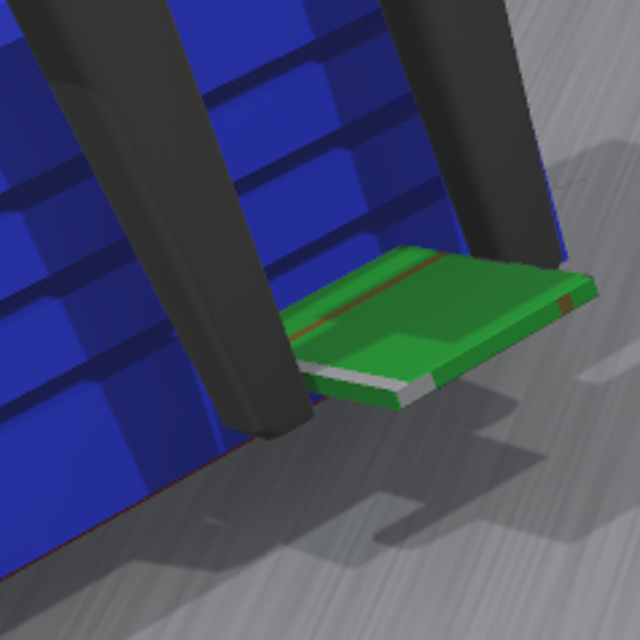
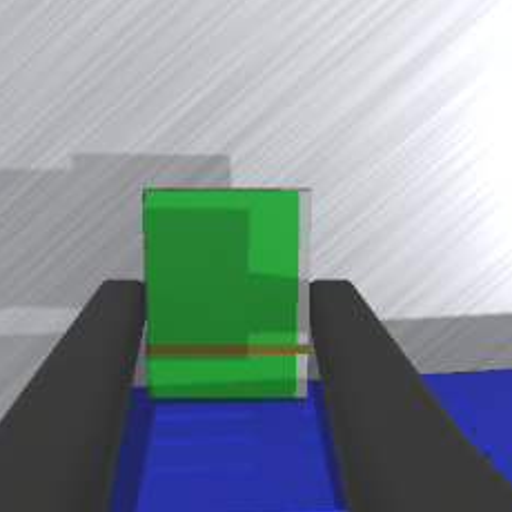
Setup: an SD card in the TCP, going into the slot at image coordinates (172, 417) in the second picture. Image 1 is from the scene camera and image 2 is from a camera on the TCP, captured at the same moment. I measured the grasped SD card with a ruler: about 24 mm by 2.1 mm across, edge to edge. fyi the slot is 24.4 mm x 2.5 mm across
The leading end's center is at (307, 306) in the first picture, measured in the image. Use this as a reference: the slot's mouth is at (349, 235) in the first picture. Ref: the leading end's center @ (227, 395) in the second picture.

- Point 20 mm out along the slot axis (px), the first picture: (479, 262)
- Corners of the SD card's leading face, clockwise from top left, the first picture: (203, 351), (400, 244), (406, 263), (211, 371)
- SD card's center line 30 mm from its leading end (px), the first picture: (486, 339)
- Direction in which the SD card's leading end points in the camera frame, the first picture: [-0.71, -0.11, 0.69]
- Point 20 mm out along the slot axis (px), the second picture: (163, 288)
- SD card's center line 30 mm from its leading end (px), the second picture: (227, 203)
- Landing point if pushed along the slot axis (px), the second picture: (227, 406)
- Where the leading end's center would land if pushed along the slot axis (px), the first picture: (296, 304)
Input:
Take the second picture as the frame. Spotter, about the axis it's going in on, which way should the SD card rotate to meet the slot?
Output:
Clockwise
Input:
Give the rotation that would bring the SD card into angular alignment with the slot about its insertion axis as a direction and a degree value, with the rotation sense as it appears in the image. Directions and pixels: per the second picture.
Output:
clockwise 2 deg
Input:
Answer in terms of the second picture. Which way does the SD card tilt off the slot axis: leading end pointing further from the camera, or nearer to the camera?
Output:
Further
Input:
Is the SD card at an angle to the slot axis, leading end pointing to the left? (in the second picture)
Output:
Yes
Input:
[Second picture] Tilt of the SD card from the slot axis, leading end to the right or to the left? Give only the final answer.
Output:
Left
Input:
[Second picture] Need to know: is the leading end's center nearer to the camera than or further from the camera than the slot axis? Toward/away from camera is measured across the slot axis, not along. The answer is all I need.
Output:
Further
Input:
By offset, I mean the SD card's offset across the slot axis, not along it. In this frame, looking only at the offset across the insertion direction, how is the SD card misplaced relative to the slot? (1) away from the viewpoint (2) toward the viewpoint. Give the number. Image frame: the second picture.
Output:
1
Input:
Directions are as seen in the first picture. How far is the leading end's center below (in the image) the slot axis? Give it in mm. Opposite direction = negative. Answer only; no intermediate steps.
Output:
7.8
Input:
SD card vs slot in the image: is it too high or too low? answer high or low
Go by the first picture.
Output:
low
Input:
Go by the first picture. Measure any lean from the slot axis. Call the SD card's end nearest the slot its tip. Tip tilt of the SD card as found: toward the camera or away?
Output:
As found, the tip is tilted 5° away from the camera.
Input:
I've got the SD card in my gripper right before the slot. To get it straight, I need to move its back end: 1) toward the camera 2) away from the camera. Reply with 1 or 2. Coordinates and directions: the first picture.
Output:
2
